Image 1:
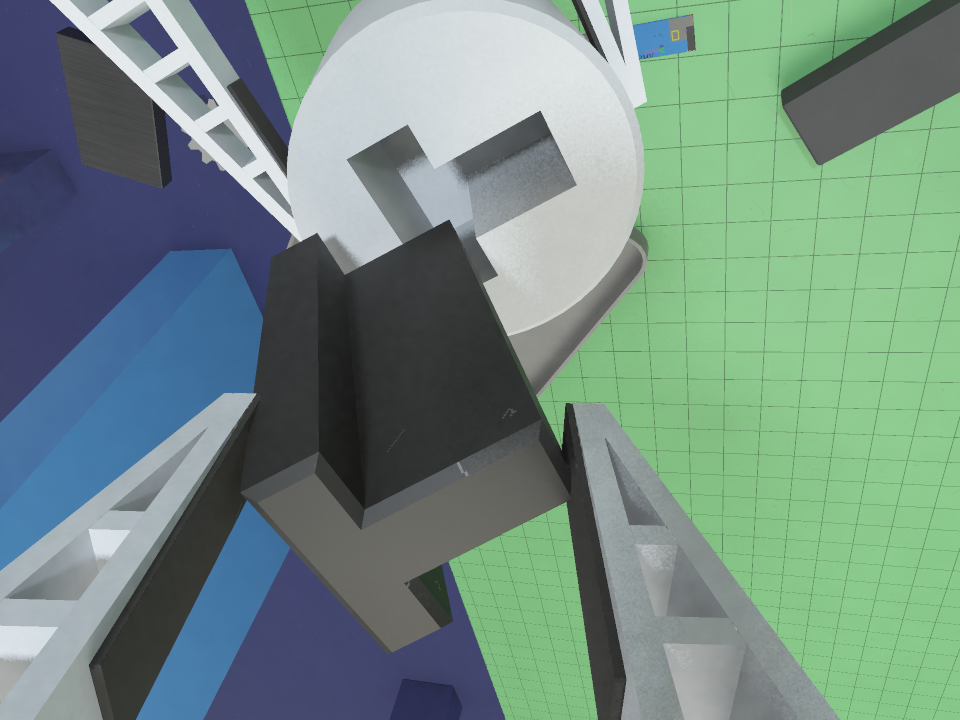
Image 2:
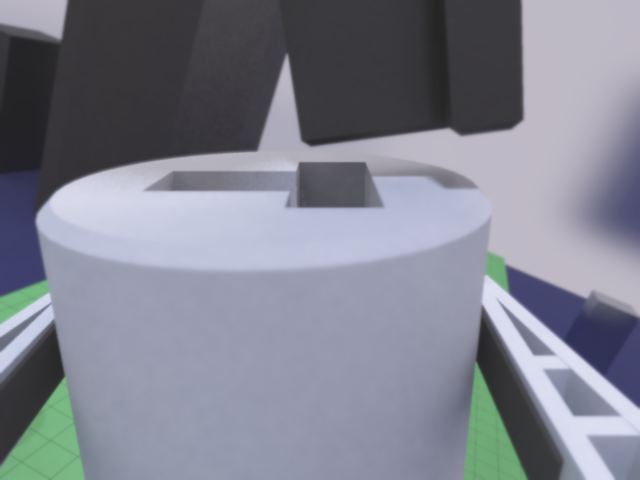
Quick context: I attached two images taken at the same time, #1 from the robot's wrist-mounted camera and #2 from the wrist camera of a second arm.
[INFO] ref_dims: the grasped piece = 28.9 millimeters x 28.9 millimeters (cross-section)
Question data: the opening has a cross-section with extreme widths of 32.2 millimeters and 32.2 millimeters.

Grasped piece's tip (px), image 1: (390, 283)
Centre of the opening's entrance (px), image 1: (476, 193)
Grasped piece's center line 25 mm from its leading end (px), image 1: (404, 351)
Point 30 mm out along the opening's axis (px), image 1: (489, 272)
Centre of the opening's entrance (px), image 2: (265, 180)
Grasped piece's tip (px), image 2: (398, 131)
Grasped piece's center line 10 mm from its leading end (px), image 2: (391, 63)
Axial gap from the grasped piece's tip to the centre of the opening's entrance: 7 mm
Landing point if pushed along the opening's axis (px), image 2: (396, 174)
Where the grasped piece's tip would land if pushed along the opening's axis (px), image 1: (391, 265)

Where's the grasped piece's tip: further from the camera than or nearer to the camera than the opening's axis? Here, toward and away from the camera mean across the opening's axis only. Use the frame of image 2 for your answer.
Further

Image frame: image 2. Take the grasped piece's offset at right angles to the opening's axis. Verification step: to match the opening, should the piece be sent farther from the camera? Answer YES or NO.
NO

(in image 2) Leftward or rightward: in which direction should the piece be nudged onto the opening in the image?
Leftward

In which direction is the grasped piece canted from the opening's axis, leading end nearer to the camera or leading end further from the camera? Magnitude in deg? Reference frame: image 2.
0°

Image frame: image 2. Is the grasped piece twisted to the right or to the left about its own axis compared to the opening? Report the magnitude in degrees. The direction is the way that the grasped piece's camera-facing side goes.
3° left

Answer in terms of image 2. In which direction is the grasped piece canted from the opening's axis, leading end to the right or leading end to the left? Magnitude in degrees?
8° right
